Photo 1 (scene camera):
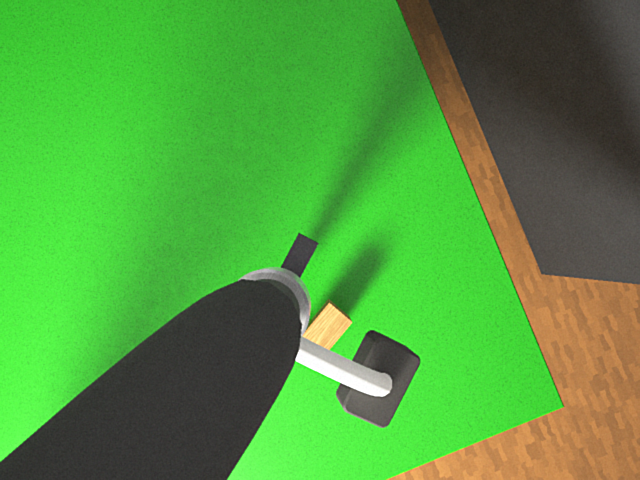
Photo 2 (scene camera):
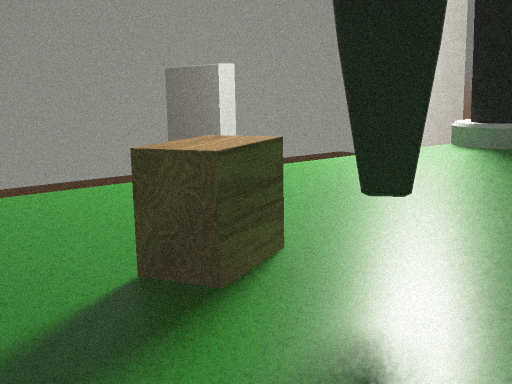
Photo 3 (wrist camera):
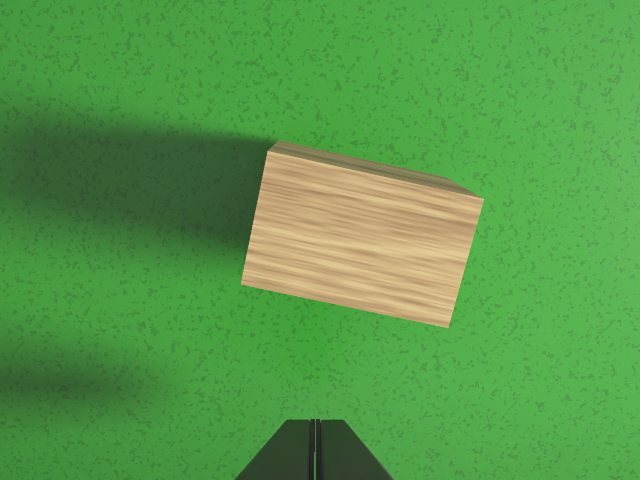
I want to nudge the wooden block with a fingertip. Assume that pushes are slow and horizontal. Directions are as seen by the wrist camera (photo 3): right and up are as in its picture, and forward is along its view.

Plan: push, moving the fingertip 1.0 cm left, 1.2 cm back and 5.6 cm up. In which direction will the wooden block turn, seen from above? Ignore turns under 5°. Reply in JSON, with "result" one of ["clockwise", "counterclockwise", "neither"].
{"result": "clockwise"}

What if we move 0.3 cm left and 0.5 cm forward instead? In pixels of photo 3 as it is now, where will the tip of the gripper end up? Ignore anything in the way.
(303, 435)

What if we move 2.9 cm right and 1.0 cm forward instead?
(426, 429)

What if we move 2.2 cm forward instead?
(315, 417)

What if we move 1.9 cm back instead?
(314, 469)
